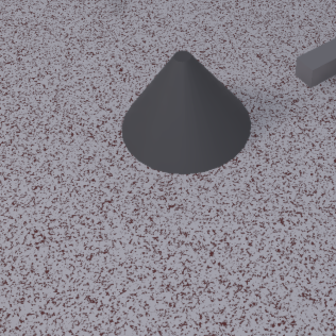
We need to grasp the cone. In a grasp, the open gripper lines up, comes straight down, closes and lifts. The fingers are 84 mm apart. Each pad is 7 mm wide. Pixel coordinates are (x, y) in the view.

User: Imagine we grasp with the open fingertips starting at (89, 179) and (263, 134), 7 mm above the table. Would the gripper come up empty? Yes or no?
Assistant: Yes
